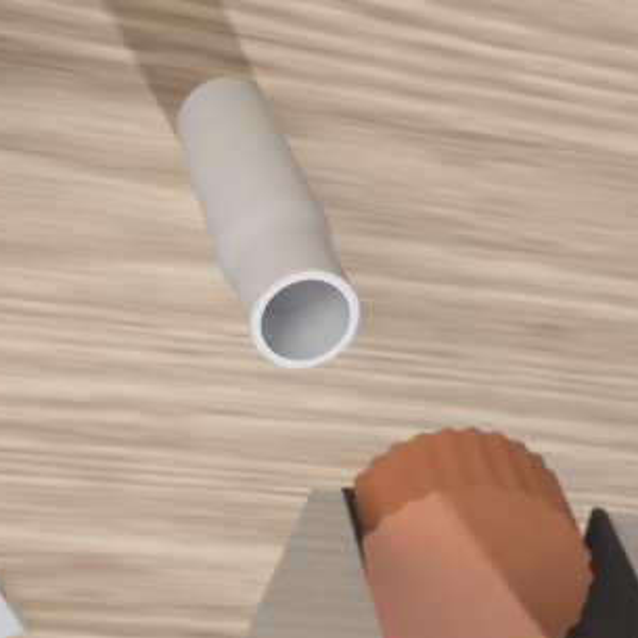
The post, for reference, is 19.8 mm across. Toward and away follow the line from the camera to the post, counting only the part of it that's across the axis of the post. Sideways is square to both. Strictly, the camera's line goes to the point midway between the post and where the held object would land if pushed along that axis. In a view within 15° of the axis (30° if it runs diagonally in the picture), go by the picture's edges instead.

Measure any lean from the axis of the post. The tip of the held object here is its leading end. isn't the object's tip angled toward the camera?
no

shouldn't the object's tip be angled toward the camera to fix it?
yes

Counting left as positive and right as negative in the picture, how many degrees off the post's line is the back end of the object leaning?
6°

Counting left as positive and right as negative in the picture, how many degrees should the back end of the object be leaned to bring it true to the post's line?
-6°

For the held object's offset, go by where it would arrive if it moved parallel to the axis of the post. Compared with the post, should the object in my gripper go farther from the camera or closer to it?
It should go farther from the camera.

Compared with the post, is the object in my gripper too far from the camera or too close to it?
It's too close to the camera.
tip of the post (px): (305, 321)
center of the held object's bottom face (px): (450, 526)
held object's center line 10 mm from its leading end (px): (464, 580)
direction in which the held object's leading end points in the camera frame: [0.03, -0.54, 0.84]
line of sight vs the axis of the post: 32°
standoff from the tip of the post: 81.0 mm
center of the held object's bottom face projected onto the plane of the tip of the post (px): (301, 217)
